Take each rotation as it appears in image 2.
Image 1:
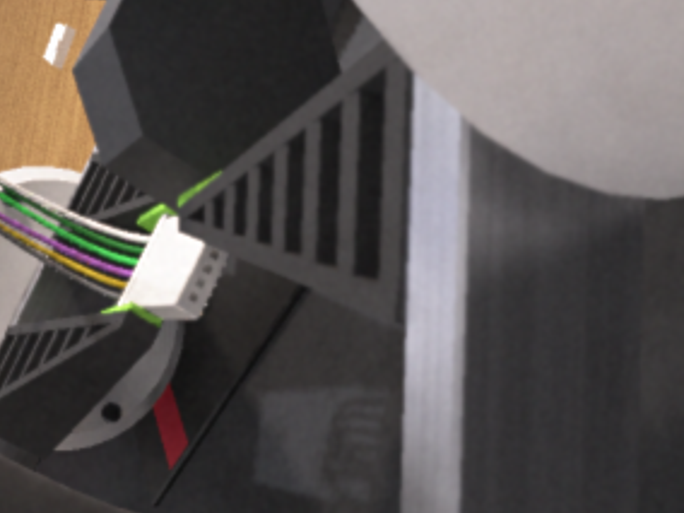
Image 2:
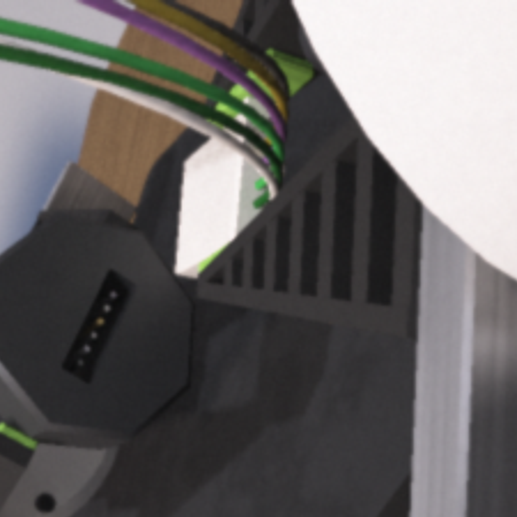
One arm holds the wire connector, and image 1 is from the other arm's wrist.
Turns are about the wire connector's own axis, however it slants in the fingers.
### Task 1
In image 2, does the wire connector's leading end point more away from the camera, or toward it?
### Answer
Away
